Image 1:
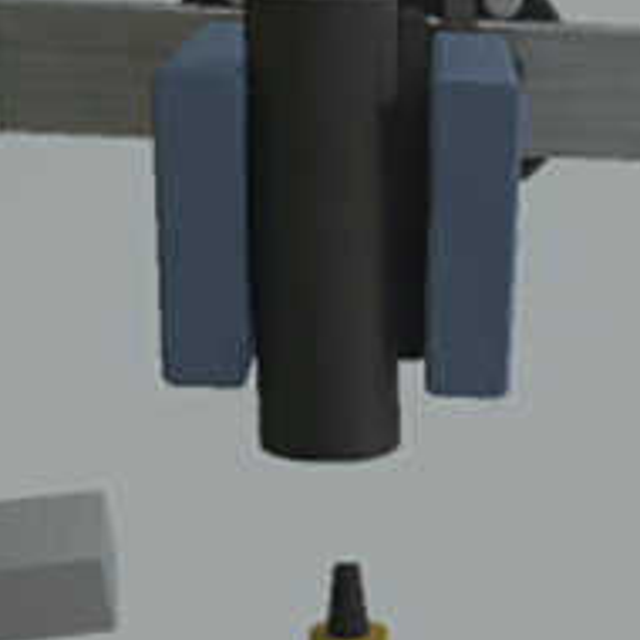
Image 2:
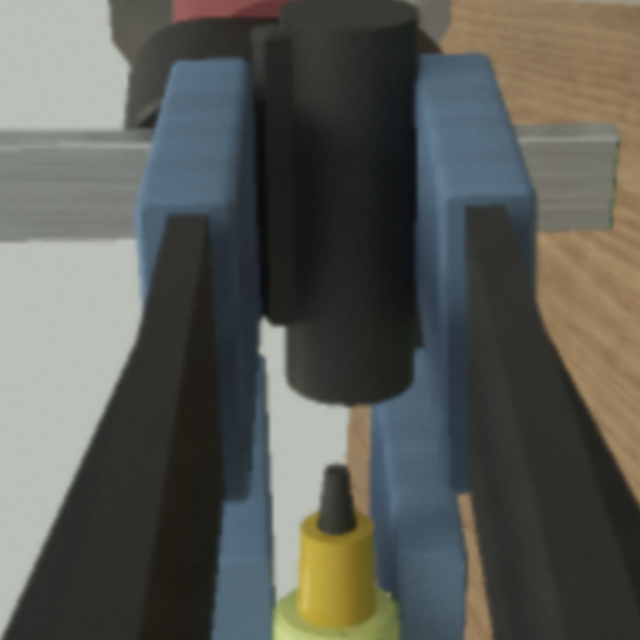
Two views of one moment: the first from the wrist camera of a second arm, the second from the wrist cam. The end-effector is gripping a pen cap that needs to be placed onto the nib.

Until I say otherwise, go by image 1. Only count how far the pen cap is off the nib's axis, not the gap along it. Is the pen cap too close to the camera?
No.
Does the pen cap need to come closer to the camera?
Yes.
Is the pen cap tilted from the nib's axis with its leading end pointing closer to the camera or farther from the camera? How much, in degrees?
1° closer
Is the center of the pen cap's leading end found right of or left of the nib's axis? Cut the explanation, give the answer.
left
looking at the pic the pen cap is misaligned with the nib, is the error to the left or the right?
to the left
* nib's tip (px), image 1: (346, 566)
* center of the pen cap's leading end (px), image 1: (329, 446)
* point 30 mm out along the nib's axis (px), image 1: (339, 214)
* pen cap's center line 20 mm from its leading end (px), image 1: (324, 206)
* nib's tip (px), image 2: (336, 469)
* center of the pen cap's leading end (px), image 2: (350, 379)
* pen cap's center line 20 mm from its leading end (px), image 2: (349, 181)
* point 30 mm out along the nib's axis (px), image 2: (335, 178)
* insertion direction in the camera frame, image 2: [-0.02, 0.92, 0.38]
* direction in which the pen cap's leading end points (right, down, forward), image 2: [-0.02, 0.91, 0.40]
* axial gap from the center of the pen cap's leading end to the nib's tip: 10.3 mm
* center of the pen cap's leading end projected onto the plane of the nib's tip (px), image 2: (350, 476)
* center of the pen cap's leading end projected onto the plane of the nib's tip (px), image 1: (332, 560)
